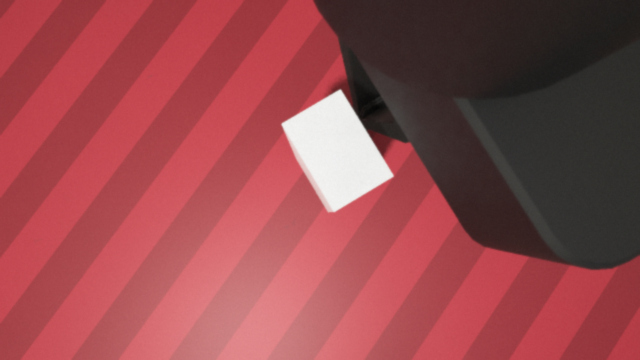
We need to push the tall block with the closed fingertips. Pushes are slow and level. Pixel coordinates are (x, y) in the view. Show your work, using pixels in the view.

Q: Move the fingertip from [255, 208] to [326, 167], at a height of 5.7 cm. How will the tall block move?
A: Center of mass: [332, 165]
The push is 5.7 cm up, and the edge of the base is 1.2 cm past the center of mass.
Tipping takes table friction over about 0.2, and most tables have more.
Answer: It starts to tip over.
